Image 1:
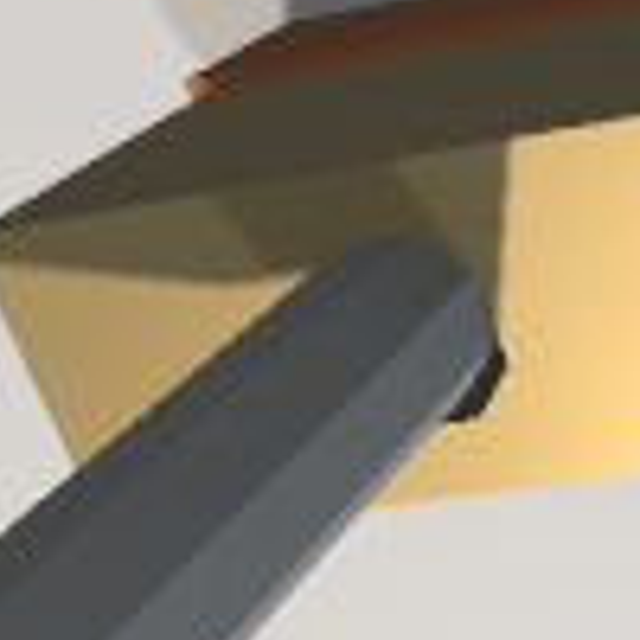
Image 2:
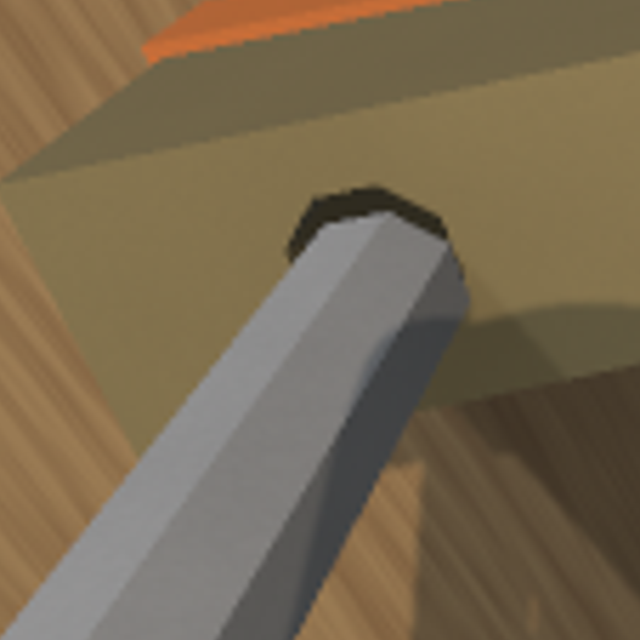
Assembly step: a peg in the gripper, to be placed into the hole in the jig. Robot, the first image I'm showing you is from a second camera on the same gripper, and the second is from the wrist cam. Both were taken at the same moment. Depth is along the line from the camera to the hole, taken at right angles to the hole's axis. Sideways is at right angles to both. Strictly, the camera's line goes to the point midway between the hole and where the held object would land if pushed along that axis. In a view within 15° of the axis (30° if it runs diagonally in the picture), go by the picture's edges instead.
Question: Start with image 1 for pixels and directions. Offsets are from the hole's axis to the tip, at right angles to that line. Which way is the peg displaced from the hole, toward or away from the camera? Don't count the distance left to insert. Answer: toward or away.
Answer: toward

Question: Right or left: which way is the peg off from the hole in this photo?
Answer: It's off to the left.

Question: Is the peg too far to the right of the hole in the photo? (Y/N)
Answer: N
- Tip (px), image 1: (406, 319)
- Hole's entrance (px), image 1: (417, 345)
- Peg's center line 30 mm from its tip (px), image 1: (199, 523)
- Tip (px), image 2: (385, 288)
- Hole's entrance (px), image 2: (375, 263)
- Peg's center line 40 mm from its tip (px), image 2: (220, 544)
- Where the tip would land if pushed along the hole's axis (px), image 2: (385, 287)
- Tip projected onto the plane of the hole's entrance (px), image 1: (407, 318)
